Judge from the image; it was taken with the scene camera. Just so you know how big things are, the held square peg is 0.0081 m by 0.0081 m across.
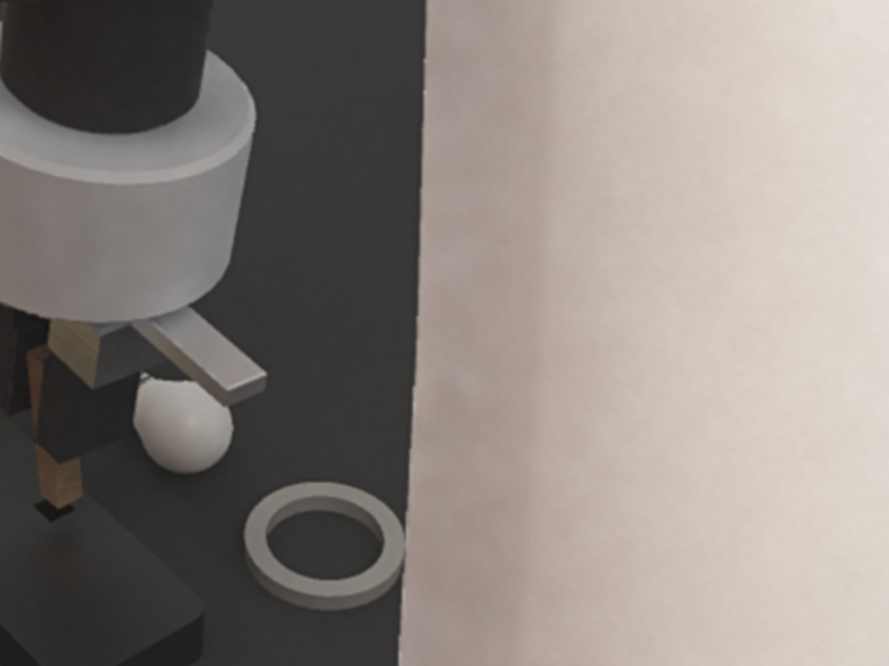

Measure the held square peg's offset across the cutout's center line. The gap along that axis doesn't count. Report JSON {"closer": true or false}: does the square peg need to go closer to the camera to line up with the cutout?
{"closer": false}
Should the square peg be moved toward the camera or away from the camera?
away from the camera
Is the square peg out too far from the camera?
No
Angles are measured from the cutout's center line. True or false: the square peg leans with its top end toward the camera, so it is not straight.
False
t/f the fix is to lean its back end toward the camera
true
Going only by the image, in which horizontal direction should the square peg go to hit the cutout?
Leftward
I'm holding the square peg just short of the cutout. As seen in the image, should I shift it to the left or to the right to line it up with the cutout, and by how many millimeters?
To the left, 2.0 mm
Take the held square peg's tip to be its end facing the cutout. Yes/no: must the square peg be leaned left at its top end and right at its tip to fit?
no
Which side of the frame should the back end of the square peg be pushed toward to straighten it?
Right
